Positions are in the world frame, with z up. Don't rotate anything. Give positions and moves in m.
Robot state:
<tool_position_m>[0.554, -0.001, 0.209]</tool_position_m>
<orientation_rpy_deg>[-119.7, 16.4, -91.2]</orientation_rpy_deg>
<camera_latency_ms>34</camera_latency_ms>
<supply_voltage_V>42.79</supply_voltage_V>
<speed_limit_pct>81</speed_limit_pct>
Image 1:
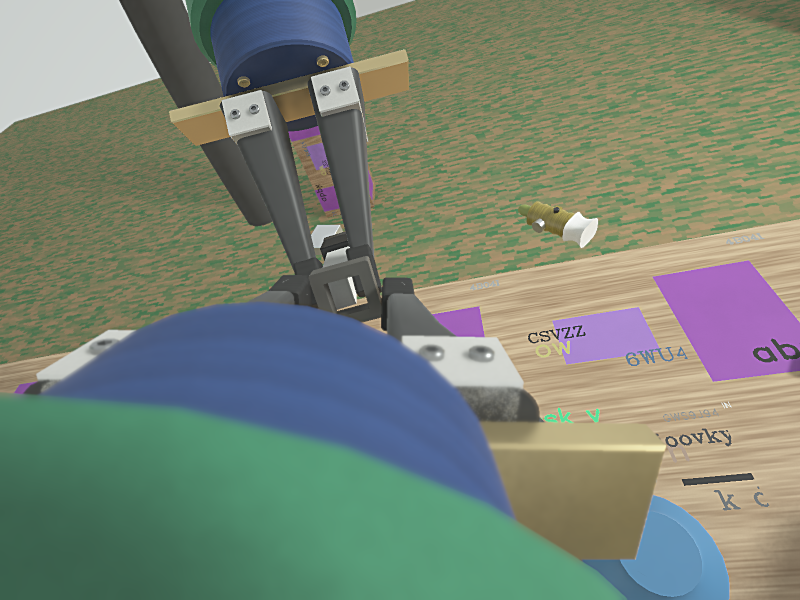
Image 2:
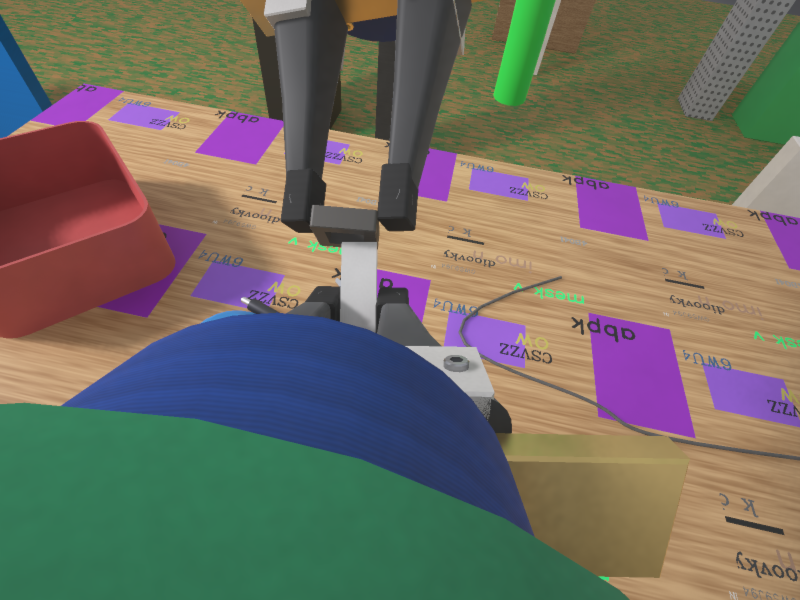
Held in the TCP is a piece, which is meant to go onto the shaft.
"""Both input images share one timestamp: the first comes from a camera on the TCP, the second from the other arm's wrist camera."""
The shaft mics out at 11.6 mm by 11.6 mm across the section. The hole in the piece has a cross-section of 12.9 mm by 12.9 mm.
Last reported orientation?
[-119.7, 16.4, -91.2]
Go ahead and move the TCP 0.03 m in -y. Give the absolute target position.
[0.554, -0.031, 0.209]
